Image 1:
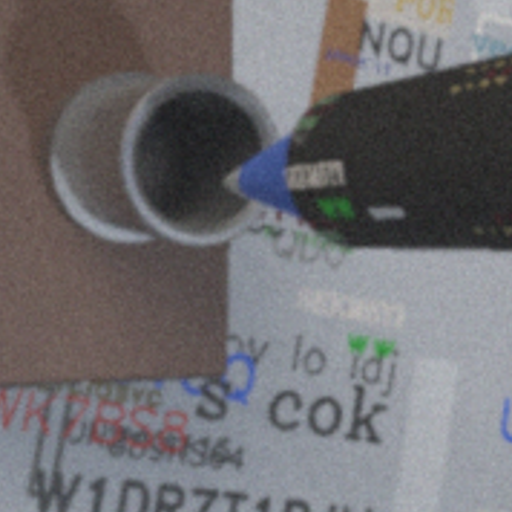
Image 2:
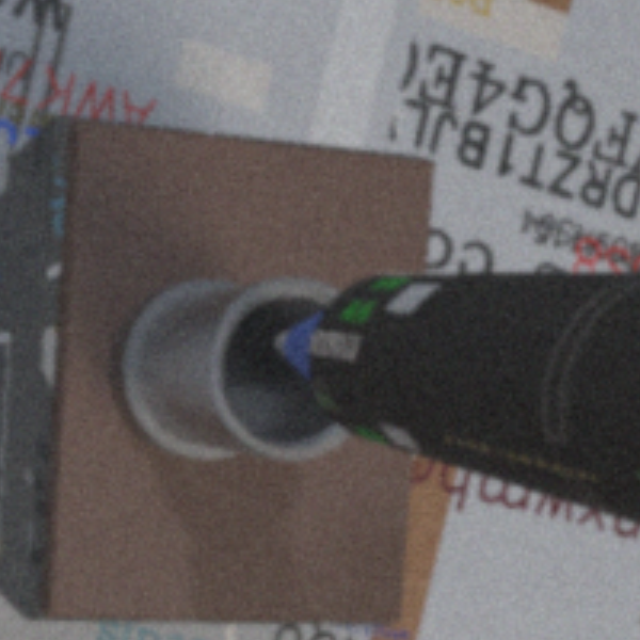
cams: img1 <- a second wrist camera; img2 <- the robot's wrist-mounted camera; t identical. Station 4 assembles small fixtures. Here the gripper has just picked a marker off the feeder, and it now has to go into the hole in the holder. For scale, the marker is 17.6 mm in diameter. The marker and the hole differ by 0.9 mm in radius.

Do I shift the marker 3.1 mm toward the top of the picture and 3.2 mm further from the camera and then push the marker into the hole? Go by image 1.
Not yet. That move goes the wrong way. Swing the marker's tail end 5 degrees toward the bottom of the picture and 3 degrees nearer to the camera, pivoting on its leading end. Shift the marker 3.1 mm toward the top of the picture and 3.2 mm nearer to the camera. Then push it straight in.
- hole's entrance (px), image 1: (203, 158)
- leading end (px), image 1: (229, 182)
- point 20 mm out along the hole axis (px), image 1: (263, 160)
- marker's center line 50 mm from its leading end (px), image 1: (454, 158)
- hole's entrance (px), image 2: (294, 368)
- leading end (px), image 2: (281, 342)
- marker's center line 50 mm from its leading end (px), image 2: (476, 371)
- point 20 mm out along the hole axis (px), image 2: (366, 368)
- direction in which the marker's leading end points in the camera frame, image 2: [-0.17, -0.14, 0.98]
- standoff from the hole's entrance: 2.1 mm
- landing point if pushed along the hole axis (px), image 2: (275, 342)
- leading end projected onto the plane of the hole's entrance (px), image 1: (223, 182)
